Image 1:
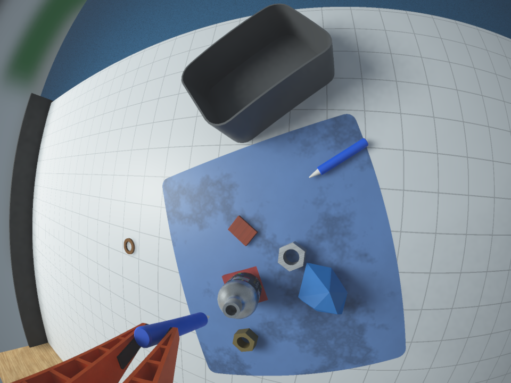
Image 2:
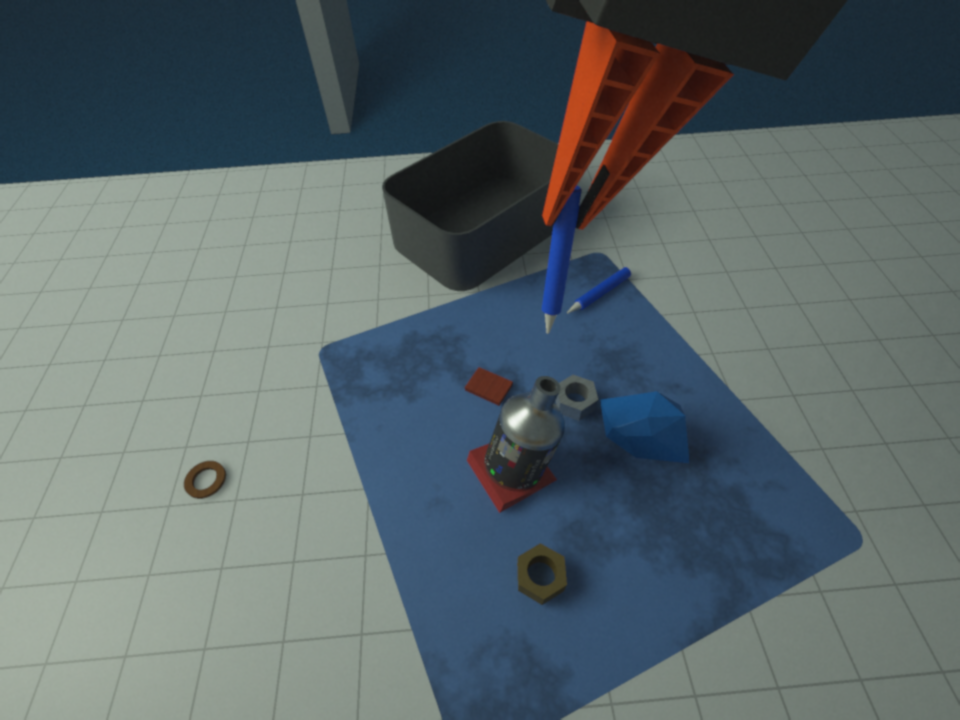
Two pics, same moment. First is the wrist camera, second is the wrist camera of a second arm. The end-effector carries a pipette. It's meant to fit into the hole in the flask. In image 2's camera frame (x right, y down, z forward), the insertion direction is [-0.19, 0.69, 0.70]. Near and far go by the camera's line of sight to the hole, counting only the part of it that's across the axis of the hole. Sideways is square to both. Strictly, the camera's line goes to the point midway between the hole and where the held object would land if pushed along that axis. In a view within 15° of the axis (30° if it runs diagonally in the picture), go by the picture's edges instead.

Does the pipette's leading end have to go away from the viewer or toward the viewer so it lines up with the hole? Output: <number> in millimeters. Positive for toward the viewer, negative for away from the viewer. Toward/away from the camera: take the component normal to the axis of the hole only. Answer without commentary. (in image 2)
0
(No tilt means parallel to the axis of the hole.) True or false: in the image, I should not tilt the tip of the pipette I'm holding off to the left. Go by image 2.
False
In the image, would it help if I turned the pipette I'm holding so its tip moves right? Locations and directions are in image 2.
No
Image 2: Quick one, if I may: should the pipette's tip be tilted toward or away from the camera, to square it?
Away
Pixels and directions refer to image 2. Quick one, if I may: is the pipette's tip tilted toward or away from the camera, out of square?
Toward
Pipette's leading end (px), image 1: (208, 316)
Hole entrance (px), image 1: (231, 310)
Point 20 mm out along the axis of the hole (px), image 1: (226, 317)
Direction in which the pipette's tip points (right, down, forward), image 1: [0.19, 0.36, 0.91]
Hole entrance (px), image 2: (548, 385)
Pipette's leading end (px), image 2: (547, 332)
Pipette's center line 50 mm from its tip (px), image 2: (559, 256)
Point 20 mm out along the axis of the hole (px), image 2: (557, 364)
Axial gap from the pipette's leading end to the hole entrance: 41 mm
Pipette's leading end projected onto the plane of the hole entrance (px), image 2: (530, 377)
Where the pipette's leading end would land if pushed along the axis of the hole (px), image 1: (220, 302)
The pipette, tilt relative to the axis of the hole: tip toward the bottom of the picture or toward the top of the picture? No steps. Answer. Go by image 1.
Down
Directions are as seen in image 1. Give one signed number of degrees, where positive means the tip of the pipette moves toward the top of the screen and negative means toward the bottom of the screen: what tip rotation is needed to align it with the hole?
11.0
